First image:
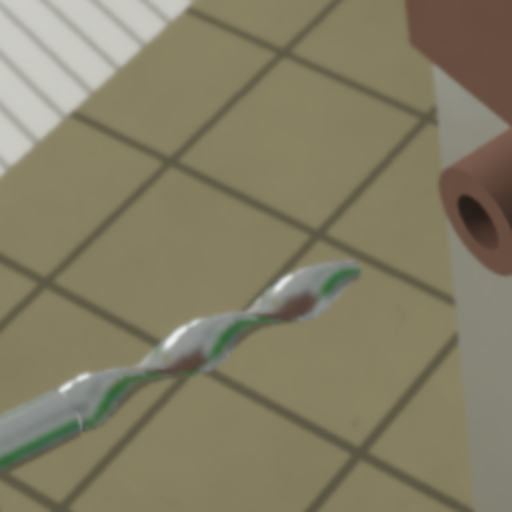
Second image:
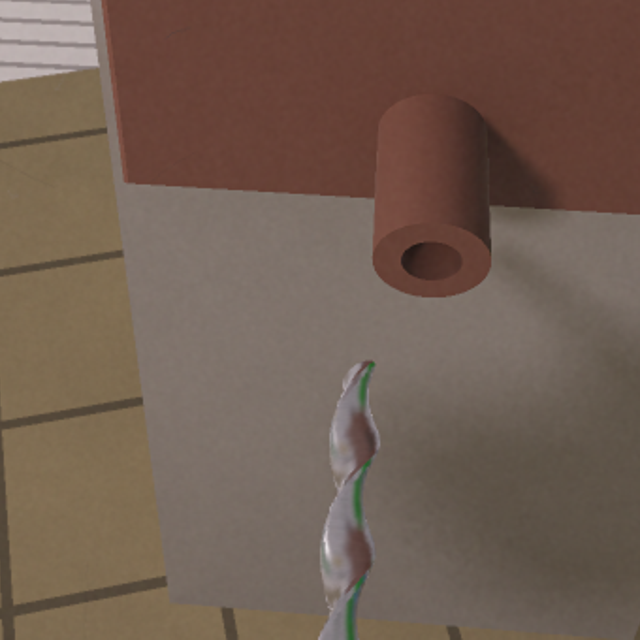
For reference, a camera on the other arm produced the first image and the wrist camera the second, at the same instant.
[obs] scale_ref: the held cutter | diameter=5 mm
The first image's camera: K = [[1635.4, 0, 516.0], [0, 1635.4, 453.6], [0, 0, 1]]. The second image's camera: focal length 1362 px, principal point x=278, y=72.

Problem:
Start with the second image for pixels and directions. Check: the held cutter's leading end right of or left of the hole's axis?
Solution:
left
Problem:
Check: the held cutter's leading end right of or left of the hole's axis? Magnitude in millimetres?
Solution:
left, 7 mm
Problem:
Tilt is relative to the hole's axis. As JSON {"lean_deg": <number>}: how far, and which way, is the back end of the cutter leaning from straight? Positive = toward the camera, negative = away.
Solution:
{"lean_deg": 8.7}
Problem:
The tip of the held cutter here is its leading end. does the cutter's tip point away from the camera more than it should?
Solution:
yes
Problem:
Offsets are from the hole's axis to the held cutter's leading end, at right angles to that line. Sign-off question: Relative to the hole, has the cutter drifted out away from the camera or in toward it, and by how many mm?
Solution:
Out away from the camera, 5 mm
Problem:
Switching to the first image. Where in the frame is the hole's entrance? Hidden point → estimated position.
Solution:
x=478, y=222
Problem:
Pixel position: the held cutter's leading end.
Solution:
x=350, y=272
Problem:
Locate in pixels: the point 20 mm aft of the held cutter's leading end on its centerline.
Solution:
x=184, y=354
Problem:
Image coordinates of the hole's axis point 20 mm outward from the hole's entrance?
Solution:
x=319, y=326
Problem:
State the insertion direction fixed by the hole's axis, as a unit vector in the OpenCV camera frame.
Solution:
[0.76, -0.55, 0.35]
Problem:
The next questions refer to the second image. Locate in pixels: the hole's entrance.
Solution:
x=431, y=261
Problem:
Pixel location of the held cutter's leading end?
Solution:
x=358, y=374
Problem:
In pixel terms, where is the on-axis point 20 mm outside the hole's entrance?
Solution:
x=430, y=426
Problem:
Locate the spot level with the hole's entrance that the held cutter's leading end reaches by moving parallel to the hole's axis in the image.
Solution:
x=363, y=284
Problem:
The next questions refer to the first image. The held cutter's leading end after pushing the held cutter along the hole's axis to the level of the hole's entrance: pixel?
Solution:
x=437, y=216
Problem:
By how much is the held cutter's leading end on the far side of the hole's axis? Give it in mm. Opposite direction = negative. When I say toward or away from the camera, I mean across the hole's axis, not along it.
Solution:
8
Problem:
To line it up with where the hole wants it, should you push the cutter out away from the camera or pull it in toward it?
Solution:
Pull in
